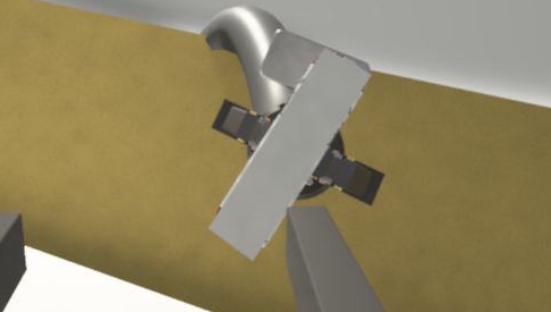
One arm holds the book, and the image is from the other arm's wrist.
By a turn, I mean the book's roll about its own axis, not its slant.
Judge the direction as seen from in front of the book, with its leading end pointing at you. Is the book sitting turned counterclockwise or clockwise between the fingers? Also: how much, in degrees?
Clockwise, 8 degrees

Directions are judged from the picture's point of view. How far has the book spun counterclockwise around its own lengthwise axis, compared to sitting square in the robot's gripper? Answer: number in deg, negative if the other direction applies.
-8
